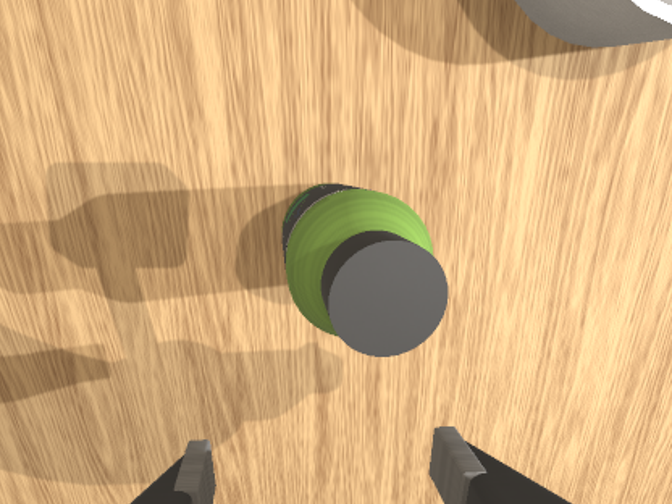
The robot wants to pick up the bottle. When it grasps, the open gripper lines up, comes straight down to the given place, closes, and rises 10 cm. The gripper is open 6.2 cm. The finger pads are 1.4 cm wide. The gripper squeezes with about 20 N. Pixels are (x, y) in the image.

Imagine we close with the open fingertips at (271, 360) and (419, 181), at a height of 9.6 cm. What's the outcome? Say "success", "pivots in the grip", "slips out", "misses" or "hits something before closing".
success
